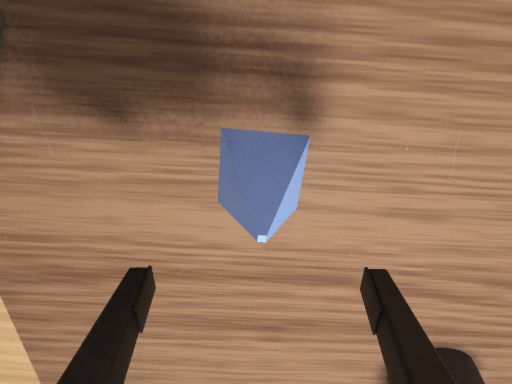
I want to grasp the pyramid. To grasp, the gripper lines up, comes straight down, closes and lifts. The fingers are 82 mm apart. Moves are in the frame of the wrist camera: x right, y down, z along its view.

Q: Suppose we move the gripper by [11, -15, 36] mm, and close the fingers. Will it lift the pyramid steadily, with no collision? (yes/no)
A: yes
